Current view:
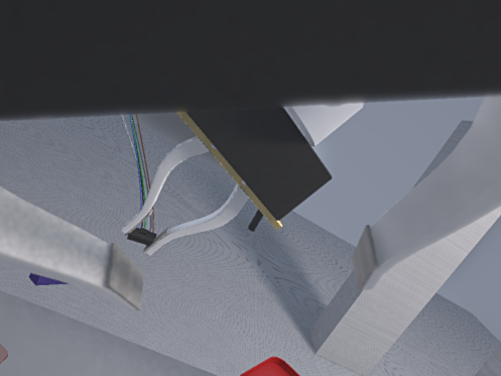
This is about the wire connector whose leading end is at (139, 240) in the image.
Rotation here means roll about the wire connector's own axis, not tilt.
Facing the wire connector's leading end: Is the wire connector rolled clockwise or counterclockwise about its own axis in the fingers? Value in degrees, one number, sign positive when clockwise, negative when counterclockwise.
-29
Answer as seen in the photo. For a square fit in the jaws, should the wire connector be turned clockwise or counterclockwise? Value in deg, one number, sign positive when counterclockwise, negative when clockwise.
-29
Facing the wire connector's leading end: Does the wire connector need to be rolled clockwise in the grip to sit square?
yes
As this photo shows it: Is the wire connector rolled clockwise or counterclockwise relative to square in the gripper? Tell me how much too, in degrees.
counterclockwise, 29 deg
